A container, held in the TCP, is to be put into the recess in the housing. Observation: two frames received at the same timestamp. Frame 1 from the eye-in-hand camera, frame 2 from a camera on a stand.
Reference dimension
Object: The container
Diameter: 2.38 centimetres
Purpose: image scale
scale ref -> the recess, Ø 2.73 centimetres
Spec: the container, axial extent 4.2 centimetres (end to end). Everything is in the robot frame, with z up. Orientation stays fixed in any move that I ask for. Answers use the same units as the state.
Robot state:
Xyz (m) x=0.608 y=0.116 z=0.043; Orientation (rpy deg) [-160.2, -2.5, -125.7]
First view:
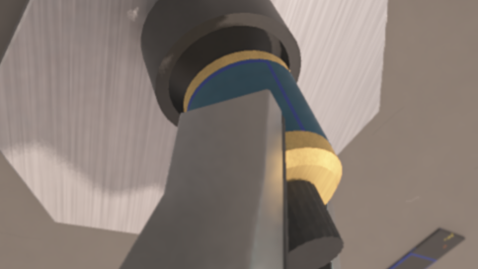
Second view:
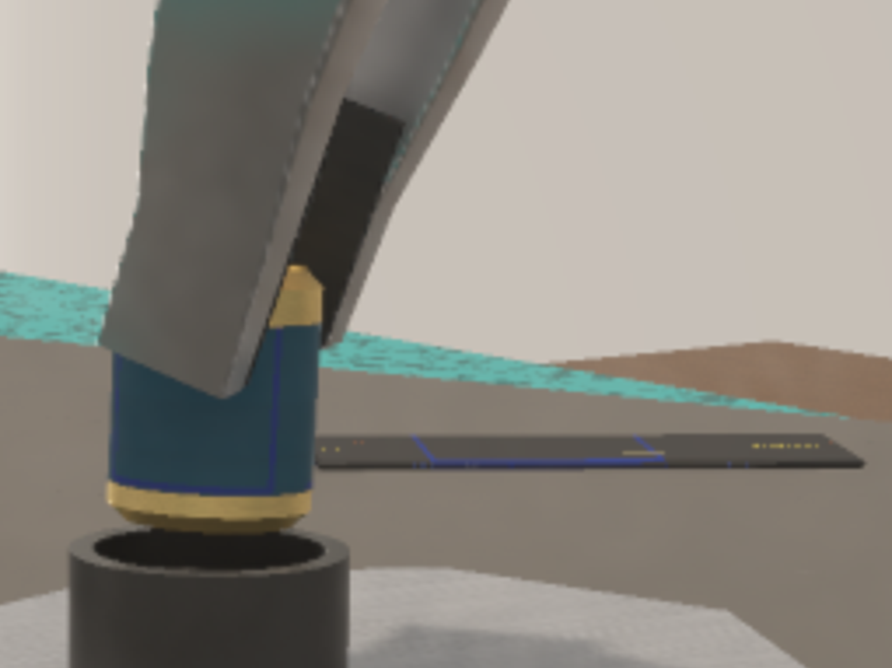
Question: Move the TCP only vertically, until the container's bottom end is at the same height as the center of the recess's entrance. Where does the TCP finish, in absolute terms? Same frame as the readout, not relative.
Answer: x=0.608 y=0.116 z=0.040

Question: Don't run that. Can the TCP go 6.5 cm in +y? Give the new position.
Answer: x=0.608 y=0.181 z=0.043
